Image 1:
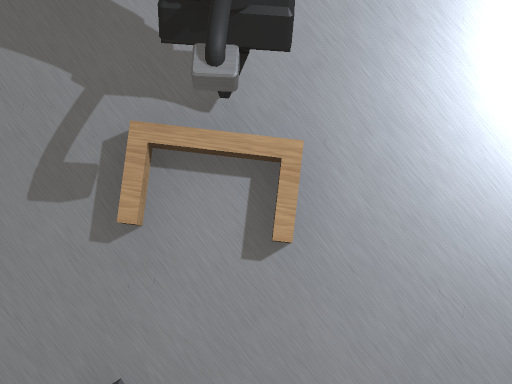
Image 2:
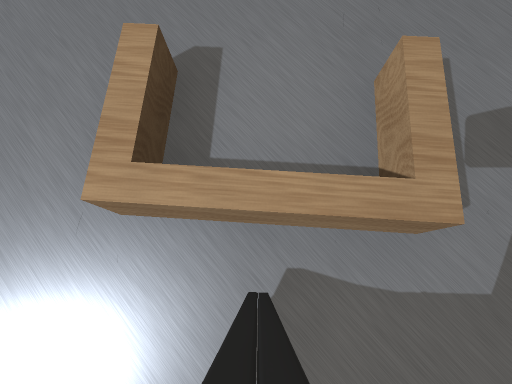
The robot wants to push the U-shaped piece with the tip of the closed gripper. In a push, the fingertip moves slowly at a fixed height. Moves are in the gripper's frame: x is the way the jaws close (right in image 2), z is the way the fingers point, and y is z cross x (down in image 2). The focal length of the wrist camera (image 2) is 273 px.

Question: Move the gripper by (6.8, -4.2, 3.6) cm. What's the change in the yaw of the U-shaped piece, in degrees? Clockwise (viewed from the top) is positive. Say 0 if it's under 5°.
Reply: -14

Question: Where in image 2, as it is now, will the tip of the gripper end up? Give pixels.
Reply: (412, 172)
